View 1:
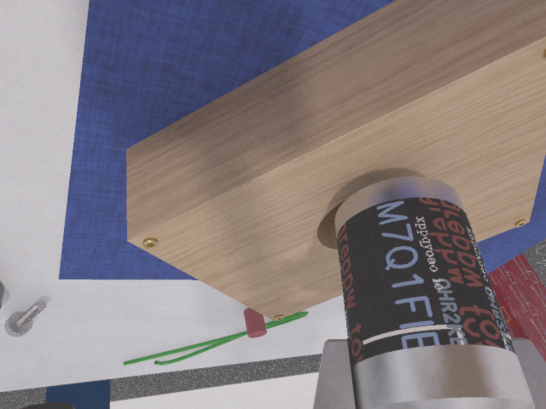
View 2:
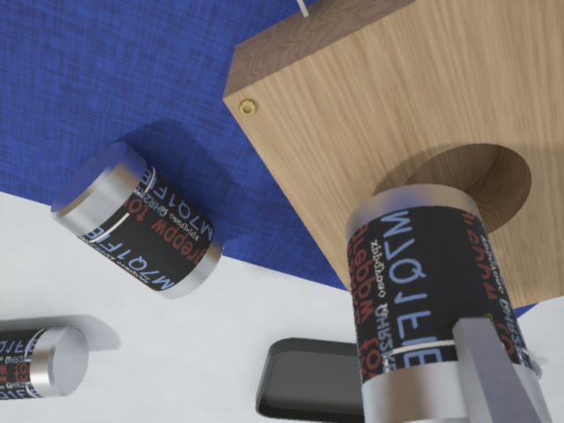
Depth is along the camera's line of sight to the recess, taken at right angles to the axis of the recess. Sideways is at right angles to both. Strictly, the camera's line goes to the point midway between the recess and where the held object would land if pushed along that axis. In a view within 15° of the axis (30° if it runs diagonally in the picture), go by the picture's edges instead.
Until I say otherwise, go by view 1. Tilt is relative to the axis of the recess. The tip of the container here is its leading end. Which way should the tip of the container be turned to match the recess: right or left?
Left
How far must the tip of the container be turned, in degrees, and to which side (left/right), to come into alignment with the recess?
11.4 degrees, left
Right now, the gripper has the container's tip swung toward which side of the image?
Right
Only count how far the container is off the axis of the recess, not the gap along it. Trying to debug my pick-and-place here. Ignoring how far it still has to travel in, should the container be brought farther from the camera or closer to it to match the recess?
Farther
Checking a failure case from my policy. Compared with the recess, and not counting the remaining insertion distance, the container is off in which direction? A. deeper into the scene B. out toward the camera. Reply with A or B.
B
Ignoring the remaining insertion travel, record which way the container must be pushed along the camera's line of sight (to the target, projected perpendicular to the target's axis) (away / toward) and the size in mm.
Away, 19 mm
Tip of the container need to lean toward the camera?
Yes
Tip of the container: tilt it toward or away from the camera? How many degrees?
Toward, 5.8°
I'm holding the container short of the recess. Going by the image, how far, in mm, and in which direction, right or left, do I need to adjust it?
10 mm, left
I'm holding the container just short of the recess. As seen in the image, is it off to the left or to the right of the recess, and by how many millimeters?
To the right, 10 mm
